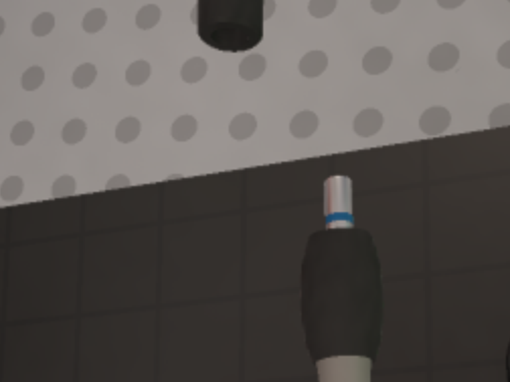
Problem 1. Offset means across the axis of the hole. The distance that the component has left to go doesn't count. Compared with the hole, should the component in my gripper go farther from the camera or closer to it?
It should go closer to the camera.

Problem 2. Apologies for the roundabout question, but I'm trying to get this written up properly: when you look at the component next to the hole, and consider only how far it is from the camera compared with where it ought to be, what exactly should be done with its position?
Move it closer to the camera

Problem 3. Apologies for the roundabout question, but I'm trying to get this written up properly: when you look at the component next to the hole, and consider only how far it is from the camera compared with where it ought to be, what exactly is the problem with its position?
It's too far from the camera

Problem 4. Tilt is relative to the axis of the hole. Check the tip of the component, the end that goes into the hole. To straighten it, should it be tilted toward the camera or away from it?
Toward the camera

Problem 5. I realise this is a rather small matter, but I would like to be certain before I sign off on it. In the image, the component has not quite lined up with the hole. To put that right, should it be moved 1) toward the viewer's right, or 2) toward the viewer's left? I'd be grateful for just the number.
2

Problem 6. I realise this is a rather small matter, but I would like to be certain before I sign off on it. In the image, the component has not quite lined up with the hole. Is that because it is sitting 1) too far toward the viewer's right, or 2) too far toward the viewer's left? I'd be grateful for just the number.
1

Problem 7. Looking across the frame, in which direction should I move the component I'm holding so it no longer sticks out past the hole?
To the left.

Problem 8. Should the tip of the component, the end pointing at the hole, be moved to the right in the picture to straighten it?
Yes

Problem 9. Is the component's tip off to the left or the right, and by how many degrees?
The left, 4°
